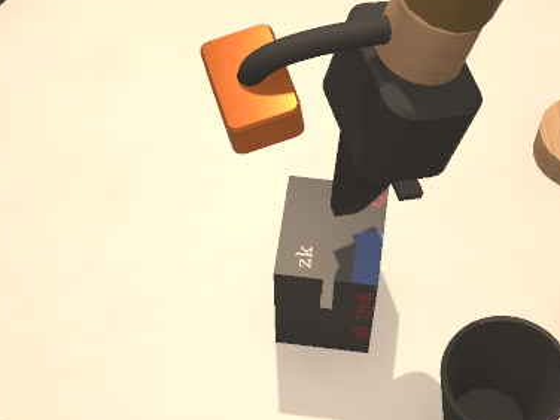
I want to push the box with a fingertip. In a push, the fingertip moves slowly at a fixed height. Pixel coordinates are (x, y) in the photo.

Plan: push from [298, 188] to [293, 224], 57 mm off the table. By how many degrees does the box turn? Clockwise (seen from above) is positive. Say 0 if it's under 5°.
-16
